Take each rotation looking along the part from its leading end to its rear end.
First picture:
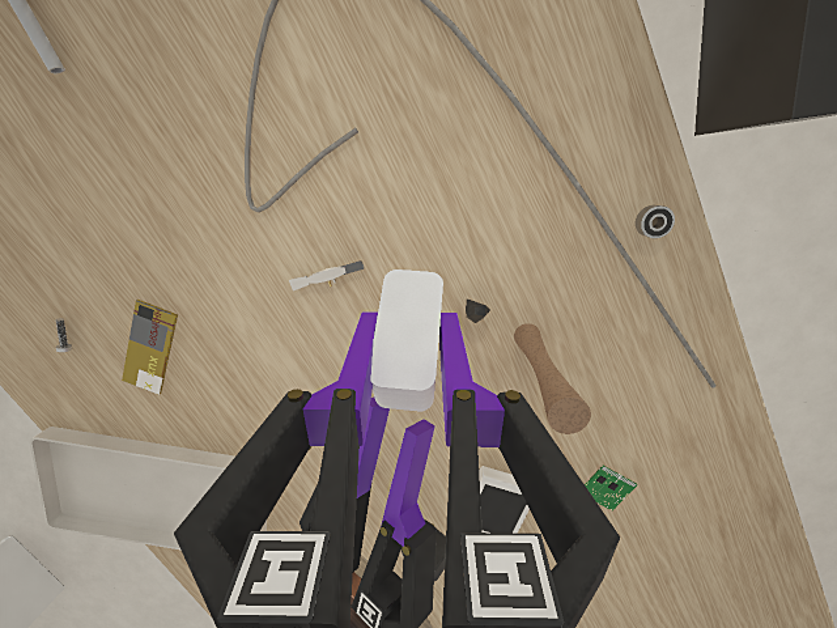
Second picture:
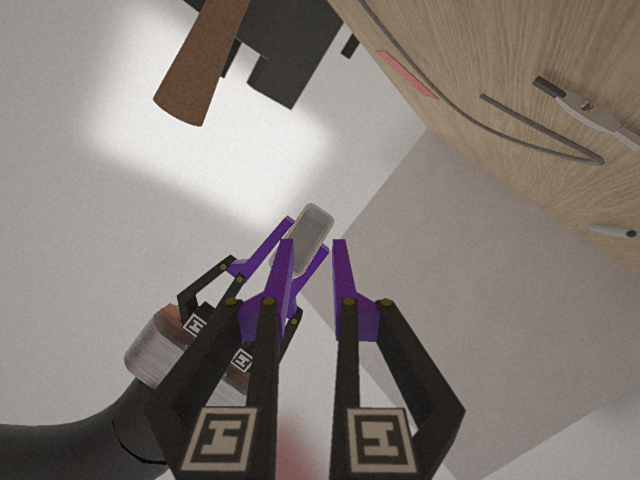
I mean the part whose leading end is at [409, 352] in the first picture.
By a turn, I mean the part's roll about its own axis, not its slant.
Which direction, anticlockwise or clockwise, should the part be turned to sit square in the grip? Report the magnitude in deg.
5° clockwise
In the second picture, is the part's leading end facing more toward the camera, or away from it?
toward
